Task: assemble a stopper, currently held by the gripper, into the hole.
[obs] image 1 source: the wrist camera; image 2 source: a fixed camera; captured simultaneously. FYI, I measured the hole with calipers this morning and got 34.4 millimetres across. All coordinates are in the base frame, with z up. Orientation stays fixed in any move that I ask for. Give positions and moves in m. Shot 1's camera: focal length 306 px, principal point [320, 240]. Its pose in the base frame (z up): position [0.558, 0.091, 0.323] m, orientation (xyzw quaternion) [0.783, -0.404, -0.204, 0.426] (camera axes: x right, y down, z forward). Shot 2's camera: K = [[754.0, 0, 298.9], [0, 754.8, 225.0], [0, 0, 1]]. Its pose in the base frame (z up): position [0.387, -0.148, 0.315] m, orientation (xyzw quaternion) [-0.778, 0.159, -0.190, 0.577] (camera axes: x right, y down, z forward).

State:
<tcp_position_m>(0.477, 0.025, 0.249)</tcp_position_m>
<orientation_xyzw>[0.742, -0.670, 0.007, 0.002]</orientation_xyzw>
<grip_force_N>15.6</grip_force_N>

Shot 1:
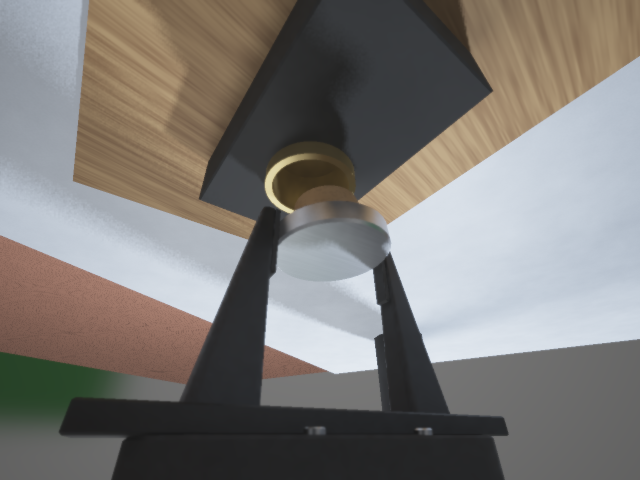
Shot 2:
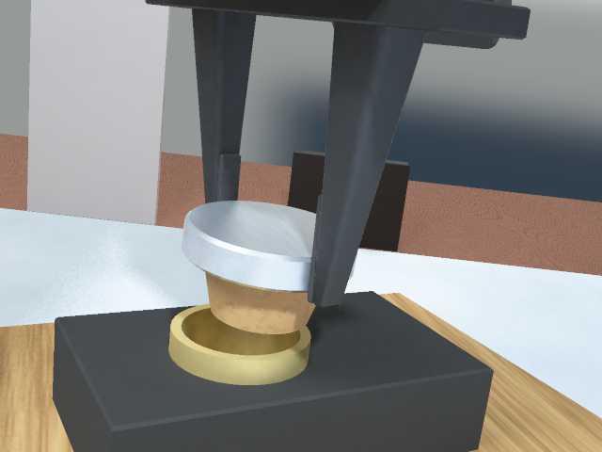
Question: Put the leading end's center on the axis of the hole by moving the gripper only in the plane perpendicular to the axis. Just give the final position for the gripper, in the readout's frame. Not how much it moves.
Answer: (0.476, 0.032, 0.249)

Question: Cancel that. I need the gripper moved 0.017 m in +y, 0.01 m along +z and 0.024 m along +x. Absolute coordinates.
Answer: (0.501, 0.042, 0.259)
